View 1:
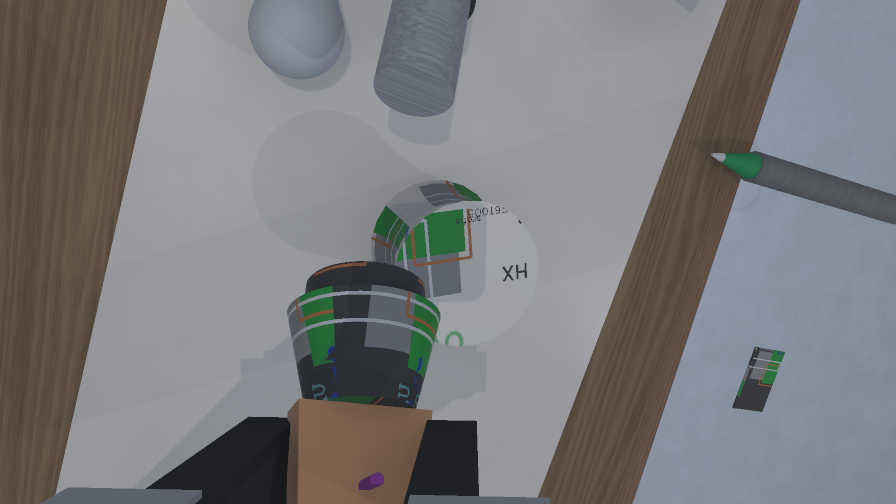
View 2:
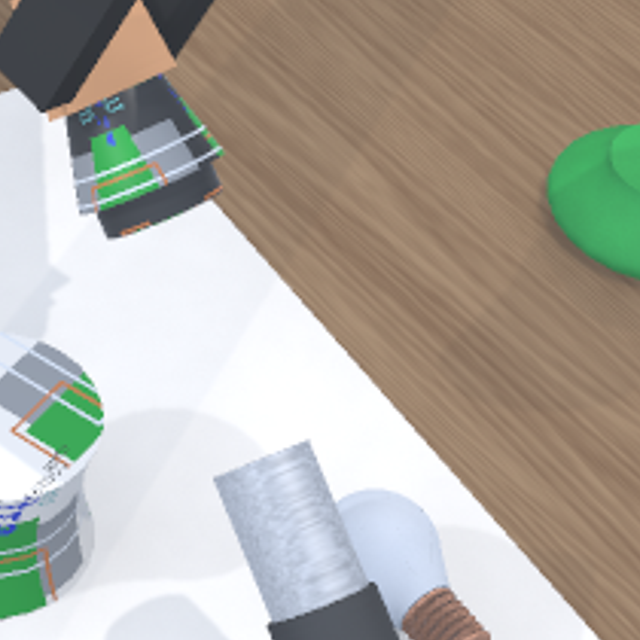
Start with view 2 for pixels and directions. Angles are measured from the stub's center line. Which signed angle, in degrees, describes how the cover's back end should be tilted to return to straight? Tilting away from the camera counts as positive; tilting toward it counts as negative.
+12°
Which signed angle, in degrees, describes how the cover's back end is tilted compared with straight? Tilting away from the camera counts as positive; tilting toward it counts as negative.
-12°
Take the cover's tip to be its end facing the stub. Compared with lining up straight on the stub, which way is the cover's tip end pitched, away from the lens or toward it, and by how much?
Away from the lens, 12°
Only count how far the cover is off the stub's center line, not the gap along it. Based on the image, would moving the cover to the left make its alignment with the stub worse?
No
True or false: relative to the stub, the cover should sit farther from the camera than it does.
False
